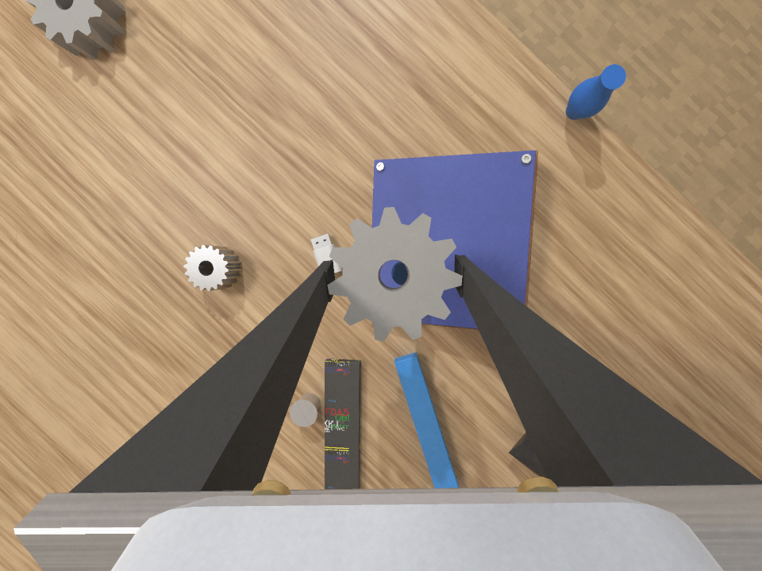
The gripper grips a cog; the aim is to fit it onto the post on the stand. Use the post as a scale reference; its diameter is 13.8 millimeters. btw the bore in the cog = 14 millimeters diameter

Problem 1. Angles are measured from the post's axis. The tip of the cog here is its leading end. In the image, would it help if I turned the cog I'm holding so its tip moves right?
Yes

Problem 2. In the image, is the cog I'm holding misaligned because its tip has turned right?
No

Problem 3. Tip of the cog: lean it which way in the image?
Right
